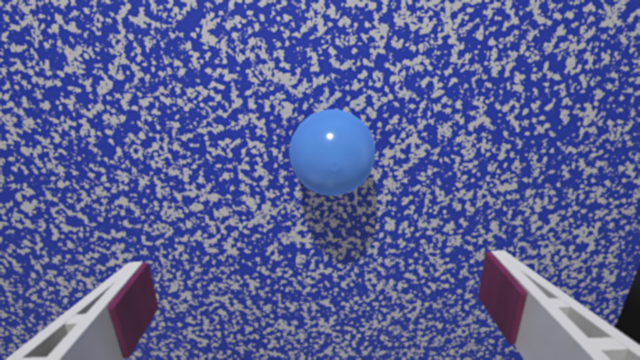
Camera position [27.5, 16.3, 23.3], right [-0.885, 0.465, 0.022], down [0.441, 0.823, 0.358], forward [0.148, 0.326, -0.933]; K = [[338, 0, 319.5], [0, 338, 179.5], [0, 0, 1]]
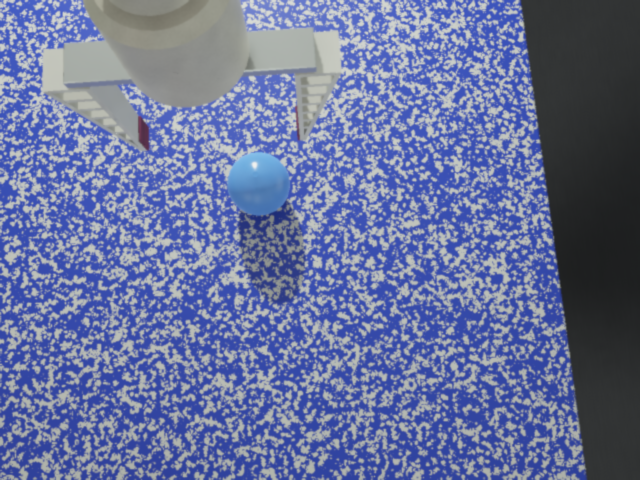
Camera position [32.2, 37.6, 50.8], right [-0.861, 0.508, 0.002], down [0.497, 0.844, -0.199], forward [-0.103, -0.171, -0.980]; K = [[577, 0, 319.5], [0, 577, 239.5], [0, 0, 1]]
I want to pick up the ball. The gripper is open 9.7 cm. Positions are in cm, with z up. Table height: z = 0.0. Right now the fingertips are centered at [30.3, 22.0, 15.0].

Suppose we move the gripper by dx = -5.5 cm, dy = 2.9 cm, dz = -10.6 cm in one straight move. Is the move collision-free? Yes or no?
No

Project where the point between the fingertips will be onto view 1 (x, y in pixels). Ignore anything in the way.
[419, 165]
